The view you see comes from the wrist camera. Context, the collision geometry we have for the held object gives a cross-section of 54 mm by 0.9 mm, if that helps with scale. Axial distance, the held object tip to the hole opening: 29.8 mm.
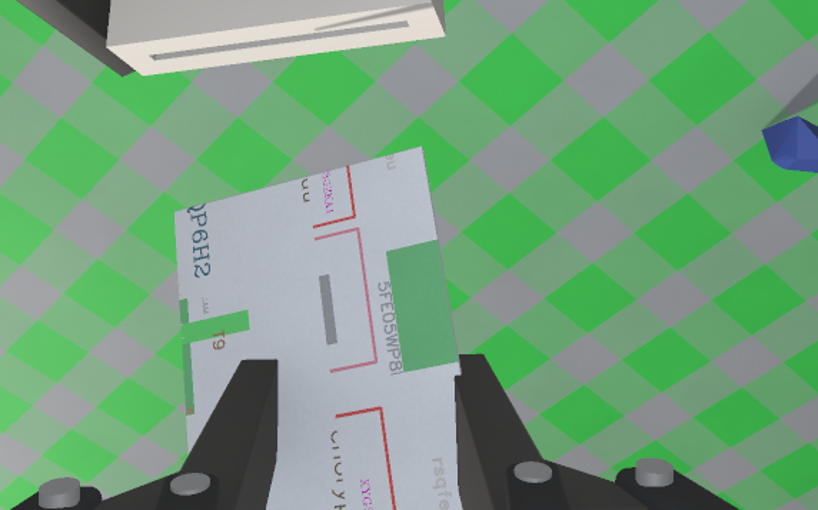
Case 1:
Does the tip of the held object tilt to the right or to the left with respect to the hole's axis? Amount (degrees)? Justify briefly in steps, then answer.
Tip at [294, 180]
50 mm back along its center line: [324, 453]
If it were straight, that would be at [289, 456]
The difference has a component of 34.8 px to the right
At about 5.79 px/mm, that's 34.8 / 5.79 = 6.0 mm
Its rear end leans asin(6.0 / 50) = 7° that way, so its tip points to the left
So: Left, 7 degrees
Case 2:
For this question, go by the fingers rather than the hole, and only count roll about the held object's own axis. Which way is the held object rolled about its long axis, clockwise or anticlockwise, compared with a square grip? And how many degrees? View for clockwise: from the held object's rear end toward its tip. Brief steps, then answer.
Across its tip, its midline runs from [181, 209] to [415, 147]
Square in the fingers, that would run from [160, 198] to [422, 162]
So it's rolled about 23° anticlockwise
So: Anticlockwise, 23 degrees
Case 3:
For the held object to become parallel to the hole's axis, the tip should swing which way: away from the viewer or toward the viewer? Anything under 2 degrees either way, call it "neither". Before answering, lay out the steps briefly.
If it were straight, the held object would be seen about 73° from end-on
It's seen about 74° from end-on
Its rear end leans 74 - 73 = 1° away from the viewer, so its tip points toward the viewer
So: neither
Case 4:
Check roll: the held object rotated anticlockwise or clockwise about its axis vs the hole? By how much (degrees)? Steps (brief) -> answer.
Across its tip, its midline runs from [181, 209] to [415, 147]
Matched to the hole, that would run from [172, 206] to [420, 152]
So it's rolled about 8° anticlockwise
So: Anticlockwise, 8 degrees
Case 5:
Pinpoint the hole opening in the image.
[277, 41]
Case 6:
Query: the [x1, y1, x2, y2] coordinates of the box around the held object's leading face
[179, 147, 416, 210]
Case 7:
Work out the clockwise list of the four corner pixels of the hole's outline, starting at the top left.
[149, 55], [406, 21], [409, 27], [155, 61]
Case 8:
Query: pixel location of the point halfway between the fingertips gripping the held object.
[363, 404]
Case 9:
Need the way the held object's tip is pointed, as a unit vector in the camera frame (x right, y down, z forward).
[-0.16, -0.91, 0.37]
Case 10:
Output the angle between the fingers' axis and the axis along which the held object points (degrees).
67 degrees
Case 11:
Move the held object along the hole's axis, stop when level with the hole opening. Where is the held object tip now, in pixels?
[296, 43]
